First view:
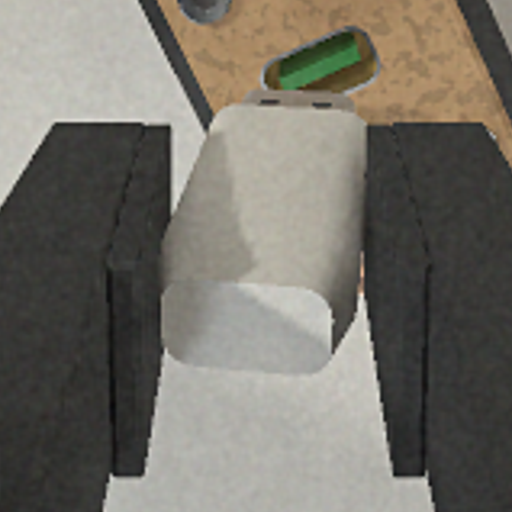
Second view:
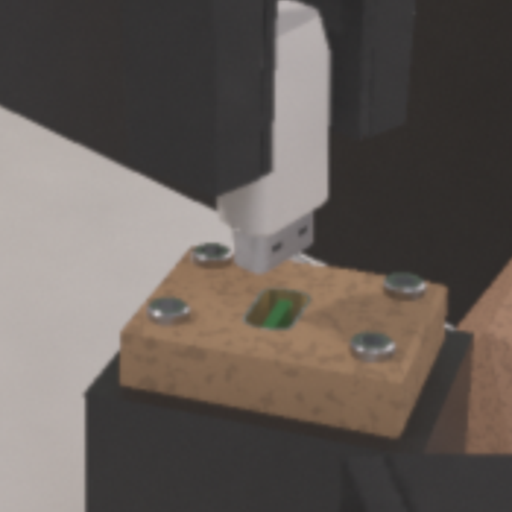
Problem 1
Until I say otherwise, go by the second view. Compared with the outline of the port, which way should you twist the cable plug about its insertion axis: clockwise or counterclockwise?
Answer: Twist it counterclockwise.

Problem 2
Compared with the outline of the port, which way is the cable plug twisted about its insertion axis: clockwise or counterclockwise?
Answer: It's twisted clockwise.

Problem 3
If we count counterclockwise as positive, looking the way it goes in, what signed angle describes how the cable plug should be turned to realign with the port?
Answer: 25°

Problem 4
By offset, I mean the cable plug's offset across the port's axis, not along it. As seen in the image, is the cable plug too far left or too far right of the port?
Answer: Too far left

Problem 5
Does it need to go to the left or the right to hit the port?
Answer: right

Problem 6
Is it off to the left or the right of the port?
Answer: left

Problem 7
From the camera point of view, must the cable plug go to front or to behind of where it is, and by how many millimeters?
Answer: To behind, 3.0 mm

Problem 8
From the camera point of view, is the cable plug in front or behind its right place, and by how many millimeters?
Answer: In front, 3.0 mm

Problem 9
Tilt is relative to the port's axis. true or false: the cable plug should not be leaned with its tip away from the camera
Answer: true
